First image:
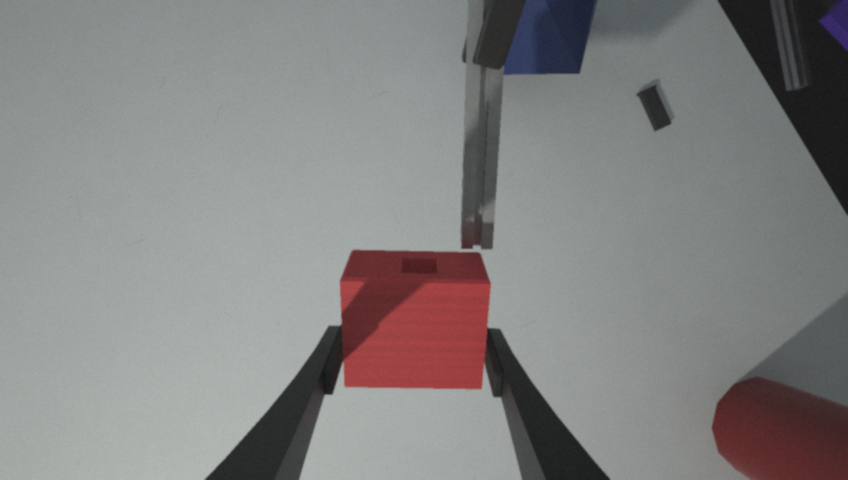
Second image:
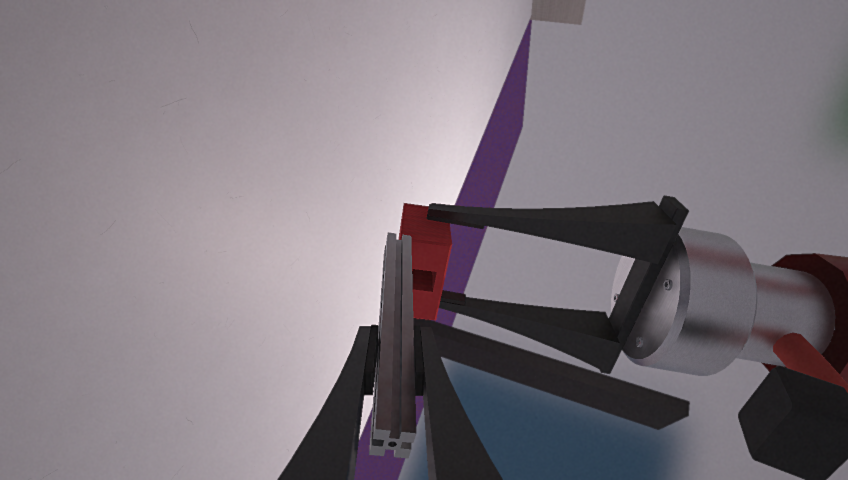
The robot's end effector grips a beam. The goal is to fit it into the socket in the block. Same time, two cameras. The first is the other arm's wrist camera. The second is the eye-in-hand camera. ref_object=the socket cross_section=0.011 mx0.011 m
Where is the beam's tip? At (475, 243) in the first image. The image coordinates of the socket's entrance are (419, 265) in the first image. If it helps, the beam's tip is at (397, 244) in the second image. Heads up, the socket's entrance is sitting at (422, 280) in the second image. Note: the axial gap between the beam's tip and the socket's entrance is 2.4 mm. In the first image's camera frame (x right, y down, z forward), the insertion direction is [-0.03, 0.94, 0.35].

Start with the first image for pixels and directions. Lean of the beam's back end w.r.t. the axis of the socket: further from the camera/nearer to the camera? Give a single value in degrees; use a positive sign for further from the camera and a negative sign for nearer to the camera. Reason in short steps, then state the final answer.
If it were straight, the beam would be seen about 69° from end-on
It's seen about 67° from end-on
Its back end leans 69 - 67 = 2° nearer to the camera, so its leading end points further from the camera
So: -2

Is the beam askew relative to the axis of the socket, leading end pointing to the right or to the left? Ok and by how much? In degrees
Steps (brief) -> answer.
Leading end at (475, 243)
50 mm back along its center line: (483, 82)
If it were straight, that would be at (487, 82)
The difference has a component of 4.3 px to the left
At about 3.48 px/mm, that's 4.3 / 3.48 = 1.2 mm
Its back end leans asin(1.2 / 50) = 1° that way, so its leading end points to the right
So: 1 degree right

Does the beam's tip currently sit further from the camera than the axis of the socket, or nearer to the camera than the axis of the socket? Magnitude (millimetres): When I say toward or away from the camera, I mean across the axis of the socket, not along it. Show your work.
The first image: leading end at (475, 243), socket at (419, 265)
The second image: leading end at (397, 244), socket at (422, 280)
Let g be the gap along the axis, d the offset away from the first image's camera, and s the offset to the right in the first image
s ≈ 17.4 mm
In the first image it looks 7.9 mm out along the axis: 0.91 g + 0.4 d - 0.03 s = 7.9
In the second image it looks -10.8 mm across the axis (right is positive): -0.97 d + 0.23 s = -10.8
Solving: g = 2.5 mm, d = 15.3 mm
So: 15.3 mm further

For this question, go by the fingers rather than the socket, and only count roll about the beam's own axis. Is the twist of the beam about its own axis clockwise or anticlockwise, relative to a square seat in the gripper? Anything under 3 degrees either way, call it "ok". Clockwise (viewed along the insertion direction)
Clockwise

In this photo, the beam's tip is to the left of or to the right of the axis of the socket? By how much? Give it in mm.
17.4 mm right

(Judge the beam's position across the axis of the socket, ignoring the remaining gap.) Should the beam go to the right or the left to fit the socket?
It should go to the left.
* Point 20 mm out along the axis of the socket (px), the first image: (421, 201)
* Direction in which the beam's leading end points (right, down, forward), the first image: [0.00, 0.92, 0.39]
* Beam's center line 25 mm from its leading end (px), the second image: (396, 278)
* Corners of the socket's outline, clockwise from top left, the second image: (412, 268), (436, 272), (432, 291), (409, 288)
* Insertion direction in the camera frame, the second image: [-0.01, -0.48, 0.88]
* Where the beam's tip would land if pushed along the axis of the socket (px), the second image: (397, 241)
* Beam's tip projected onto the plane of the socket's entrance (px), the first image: (475, 249)
